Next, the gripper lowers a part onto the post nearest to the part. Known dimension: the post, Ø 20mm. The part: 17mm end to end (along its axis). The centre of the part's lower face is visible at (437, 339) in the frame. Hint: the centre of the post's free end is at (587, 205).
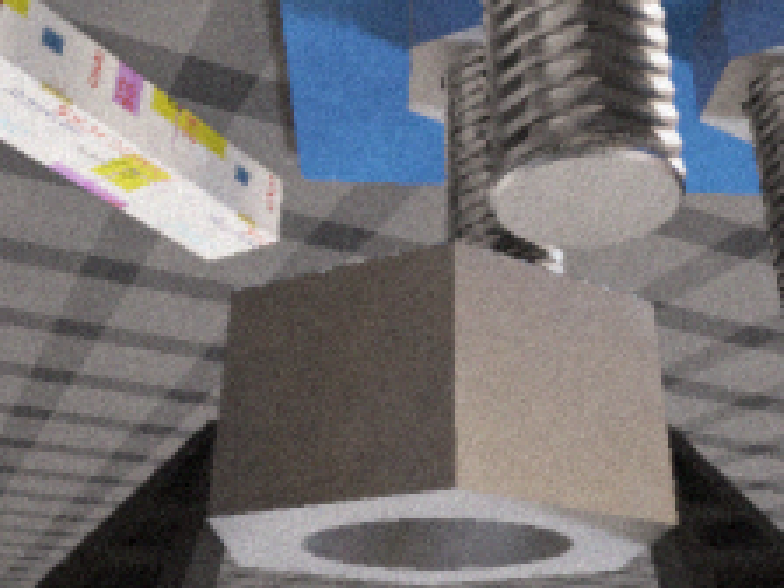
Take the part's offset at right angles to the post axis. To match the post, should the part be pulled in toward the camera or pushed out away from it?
Pushed out
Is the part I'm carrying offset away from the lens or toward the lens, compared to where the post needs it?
It's offset toward the lens.
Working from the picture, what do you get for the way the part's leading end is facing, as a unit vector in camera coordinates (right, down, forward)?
[0.00, -0.89, 0.47]
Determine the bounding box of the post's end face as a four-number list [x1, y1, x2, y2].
[495, 155, 680, 247]
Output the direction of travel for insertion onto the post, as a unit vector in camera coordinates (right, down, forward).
[0.00, -0.89, 0.47]
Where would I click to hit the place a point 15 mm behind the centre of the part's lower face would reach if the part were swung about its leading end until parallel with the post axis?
(437, 520)
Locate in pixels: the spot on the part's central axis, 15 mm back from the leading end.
(437, 520)
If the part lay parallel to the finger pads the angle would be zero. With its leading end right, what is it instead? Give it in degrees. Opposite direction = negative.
0
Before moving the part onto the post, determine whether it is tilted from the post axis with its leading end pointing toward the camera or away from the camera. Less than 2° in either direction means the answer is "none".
none
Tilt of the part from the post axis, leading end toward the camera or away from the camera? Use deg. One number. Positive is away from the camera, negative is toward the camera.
0
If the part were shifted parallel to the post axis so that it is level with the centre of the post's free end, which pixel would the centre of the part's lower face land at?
(437, 167)
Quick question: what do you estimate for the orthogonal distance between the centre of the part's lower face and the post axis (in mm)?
16.4 mm
